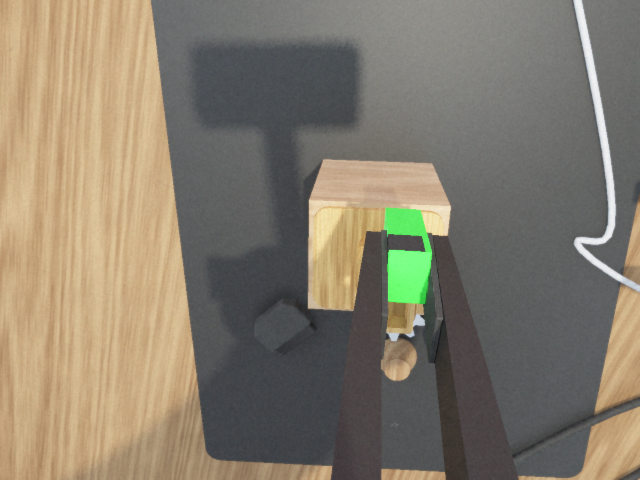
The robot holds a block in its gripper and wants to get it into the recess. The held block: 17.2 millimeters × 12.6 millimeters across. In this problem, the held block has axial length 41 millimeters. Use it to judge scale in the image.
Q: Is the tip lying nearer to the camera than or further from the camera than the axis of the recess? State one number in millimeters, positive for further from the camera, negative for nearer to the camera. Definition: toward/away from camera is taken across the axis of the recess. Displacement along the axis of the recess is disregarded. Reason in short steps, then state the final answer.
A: Tip at (401, 230), recess at (387, 304)
Gap along the axis ≈ 0.2 mm
Pushed straight in, it lands at (401, 230)
Its miss has a component of 72.8 px nearer to the camera
Scale that way ≈ 2.39 px/mm
Offset = 72.8 / 2.39 = 30.5 mm
=> -30.5
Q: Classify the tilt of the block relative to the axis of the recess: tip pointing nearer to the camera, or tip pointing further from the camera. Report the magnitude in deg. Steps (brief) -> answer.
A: If it were straight, the block would be seen about 21° from end-on
It's seen about 21° from end-on
Its back end leans 21 - 21 = 0°
=> 0 deg
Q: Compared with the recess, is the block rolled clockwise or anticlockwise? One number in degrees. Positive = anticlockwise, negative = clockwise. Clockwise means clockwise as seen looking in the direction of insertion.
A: -1
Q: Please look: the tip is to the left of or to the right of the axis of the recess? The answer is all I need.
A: right
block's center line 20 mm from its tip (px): (404, 251)
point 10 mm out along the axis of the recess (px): (388, 317)
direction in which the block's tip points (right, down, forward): [0.09, -0.37, 0.93]
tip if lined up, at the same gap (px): (387, 304)
